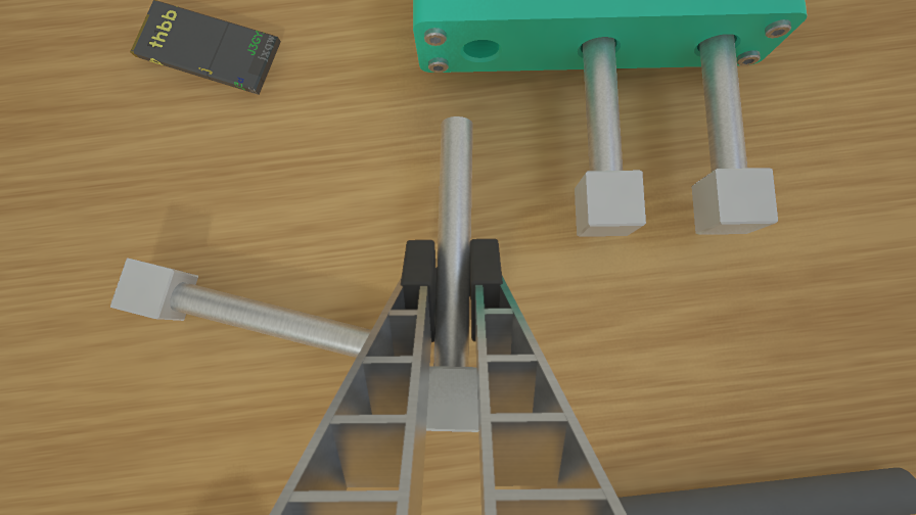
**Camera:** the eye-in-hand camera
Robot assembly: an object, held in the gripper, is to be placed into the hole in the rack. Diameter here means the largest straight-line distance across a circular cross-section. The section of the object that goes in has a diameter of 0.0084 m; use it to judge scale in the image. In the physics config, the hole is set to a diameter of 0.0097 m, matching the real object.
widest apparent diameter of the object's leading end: 31 px
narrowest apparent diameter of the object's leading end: 15 px
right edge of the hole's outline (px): [499, 50]
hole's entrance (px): [481, 51]
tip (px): [457, 124]
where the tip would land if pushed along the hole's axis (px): [456, 51]

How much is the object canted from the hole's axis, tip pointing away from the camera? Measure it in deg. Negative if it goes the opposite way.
4

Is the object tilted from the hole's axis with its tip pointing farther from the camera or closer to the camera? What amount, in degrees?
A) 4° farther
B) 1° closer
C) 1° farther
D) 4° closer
A
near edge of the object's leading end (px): [456, 116]

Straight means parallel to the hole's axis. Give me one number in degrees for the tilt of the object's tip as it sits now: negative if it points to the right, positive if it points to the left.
-2°

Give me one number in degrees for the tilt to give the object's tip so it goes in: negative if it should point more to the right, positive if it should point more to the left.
+2°
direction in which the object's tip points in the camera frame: [0.02, -0.98, 0.22]
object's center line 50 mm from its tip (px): [452, 311]
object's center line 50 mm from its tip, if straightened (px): [459, 312]
